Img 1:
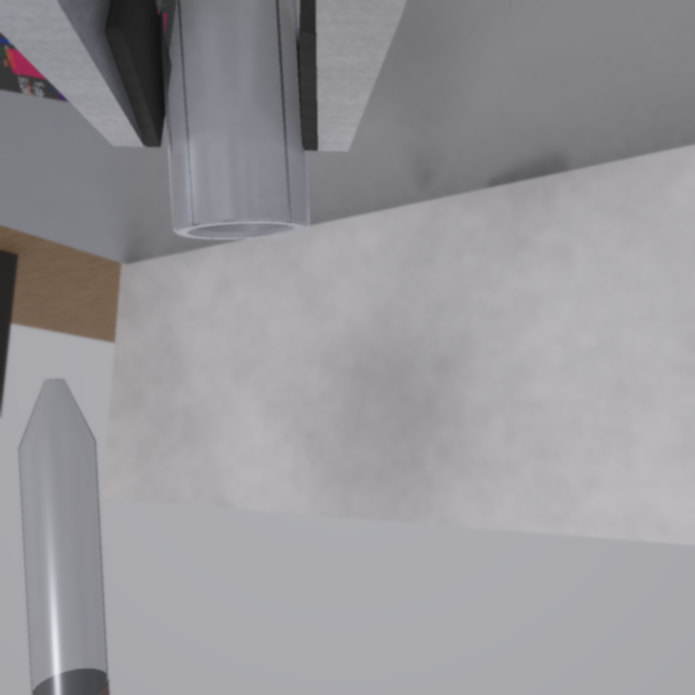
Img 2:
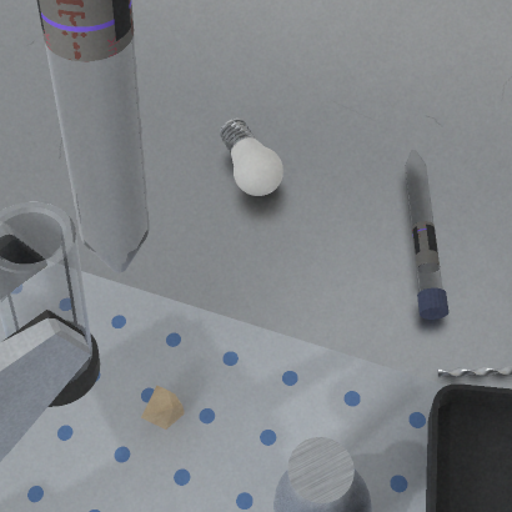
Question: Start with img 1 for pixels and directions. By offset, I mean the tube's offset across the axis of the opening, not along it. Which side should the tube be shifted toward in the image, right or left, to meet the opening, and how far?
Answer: Right, 29.5 mm
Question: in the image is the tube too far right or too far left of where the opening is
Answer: too far left
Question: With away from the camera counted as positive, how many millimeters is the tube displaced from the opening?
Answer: 15.8 mm
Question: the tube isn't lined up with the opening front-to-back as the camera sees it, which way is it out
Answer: back, away from the camera
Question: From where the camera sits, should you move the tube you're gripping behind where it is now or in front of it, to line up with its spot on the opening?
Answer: In front
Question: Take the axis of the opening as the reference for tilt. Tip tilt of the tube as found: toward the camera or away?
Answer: As found, the tip is tilted 2° away from the camera.
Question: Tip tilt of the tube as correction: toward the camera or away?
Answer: As correction, the tip should be tilted 2° toward the camera.
